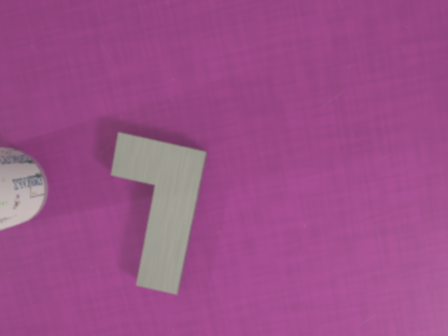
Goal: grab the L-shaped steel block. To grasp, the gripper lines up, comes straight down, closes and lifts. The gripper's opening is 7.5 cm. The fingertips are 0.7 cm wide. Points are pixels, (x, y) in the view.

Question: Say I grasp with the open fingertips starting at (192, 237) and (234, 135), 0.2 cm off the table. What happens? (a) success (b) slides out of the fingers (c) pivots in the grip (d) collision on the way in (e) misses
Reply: d
